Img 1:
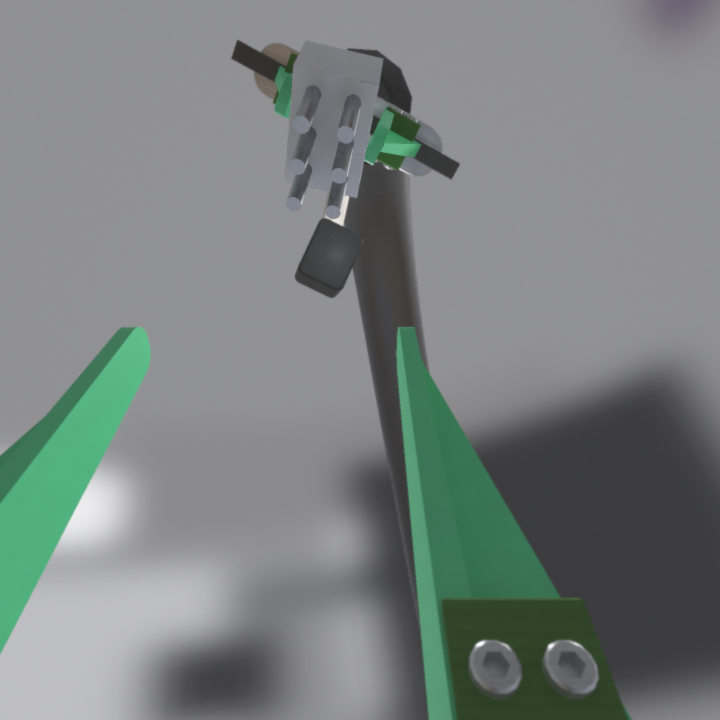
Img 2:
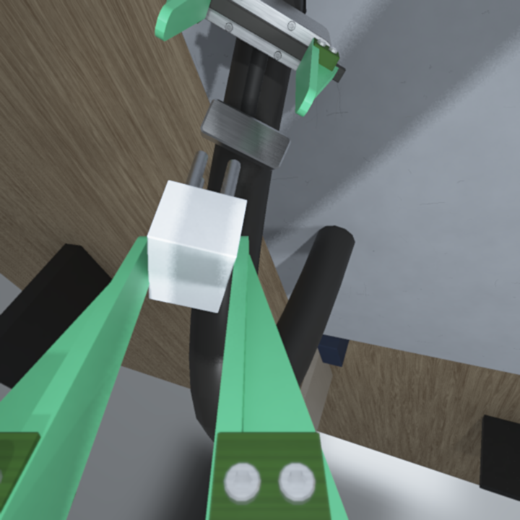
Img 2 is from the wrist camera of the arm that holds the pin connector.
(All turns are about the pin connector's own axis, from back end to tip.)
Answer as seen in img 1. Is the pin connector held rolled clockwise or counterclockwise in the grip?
counterclockwise

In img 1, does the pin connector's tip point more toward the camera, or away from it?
toward

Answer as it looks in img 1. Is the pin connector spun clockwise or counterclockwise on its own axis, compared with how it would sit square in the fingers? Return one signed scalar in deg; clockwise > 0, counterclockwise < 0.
-14
